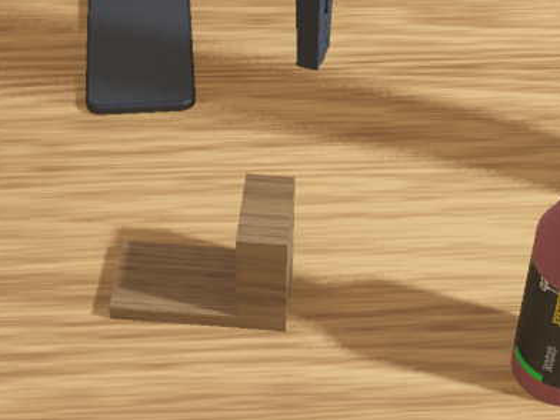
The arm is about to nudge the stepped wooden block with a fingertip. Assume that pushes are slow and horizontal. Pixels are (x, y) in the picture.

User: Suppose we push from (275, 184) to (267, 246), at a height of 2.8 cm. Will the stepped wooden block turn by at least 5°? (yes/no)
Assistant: yes
